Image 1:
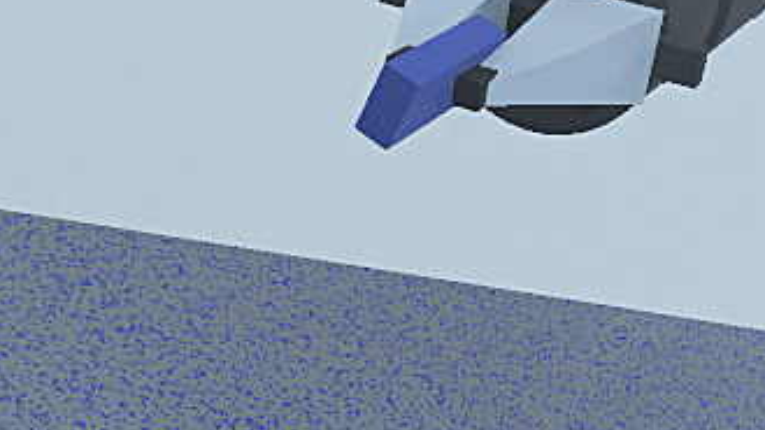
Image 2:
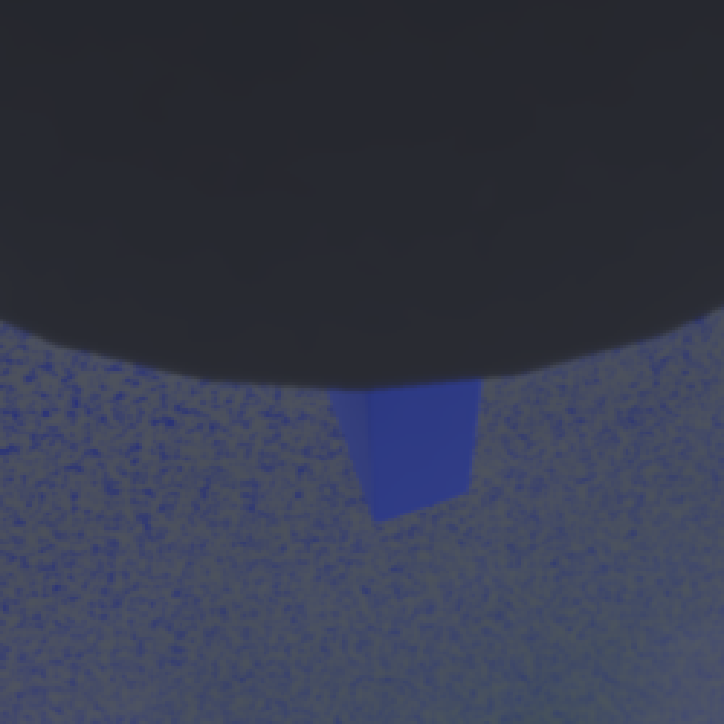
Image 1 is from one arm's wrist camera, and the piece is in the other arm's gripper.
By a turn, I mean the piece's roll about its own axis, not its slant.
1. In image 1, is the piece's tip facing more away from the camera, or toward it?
Toward
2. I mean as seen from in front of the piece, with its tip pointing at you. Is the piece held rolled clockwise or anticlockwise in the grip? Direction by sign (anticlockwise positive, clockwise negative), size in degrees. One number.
-18
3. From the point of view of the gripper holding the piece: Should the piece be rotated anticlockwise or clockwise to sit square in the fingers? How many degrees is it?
Clockwise, 18 degrees
